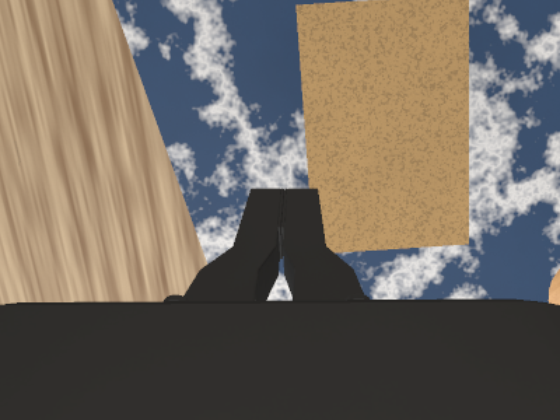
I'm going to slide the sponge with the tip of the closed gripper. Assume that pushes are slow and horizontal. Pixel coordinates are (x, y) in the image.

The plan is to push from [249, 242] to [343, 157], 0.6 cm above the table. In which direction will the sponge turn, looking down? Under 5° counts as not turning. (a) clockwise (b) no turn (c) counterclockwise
c
